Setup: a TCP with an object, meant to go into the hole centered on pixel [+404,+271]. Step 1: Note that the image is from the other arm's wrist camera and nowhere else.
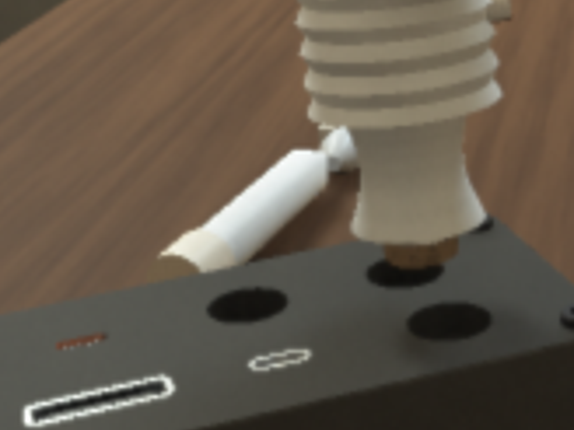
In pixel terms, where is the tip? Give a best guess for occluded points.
(422, 255)
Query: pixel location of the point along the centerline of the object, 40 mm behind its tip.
(395, 23)
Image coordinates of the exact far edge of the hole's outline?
(403, 255)
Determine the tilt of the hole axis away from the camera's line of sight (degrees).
66°
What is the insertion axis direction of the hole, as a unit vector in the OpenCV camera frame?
[0.09, 0.97, 0.23]
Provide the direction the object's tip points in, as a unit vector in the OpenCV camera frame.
[0.12, 0.98, 0.14]
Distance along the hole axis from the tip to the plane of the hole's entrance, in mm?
8.1 mm
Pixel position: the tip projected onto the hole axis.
(401, 228)
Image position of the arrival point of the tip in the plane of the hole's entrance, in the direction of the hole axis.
(426, 299)
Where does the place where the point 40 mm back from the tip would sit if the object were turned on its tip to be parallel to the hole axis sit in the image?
(402, 27)
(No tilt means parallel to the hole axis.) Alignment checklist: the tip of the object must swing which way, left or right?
left
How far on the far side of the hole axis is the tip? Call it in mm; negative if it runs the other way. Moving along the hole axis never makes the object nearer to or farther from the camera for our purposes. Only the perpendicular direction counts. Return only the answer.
-12.3
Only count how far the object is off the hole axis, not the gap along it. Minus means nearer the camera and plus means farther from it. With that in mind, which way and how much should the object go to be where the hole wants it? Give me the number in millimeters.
+12.3 mm
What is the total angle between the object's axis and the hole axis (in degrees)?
5°
